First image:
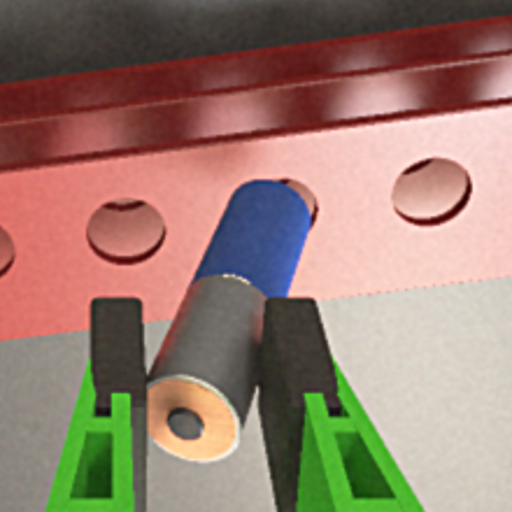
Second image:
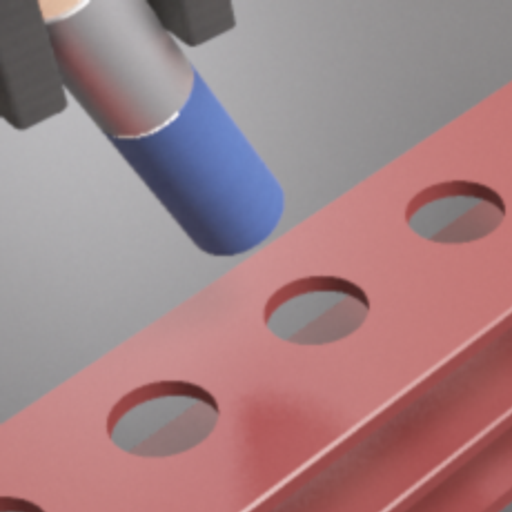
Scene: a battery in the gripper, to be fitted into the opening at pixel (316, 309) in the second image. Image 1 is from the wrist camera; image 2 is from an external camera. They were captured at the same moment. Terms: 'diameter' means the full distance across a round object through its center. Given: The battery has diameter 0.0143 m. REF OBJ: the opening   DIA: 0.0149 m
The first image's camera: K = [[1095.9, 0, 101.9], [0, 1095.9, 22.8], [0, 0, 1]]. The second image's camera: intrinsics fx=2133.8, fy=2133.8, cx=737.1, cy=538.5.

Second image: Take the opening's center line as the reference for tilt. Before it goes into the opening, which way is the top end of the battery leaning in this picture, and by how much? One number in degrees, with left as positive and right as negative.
17.9°
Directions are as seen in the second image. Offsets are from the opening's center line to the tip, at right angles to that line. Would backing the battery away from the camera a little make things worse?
Yes
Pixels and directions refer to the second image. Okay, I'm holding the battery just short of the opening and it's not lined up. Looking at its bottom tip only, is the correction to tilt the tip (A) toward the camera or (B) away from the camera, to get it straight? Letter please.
A
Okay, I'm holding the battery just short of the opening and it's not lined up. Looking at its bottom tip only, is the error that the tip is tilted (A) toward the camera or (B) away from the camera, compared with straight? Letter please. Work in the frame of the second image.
B
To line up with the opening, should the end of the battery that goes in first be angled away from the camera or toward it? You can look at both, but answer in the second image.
toward
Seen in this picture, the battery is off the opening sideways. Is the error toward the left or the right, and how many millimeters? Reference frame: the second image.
Toward the left, 8.3 mm
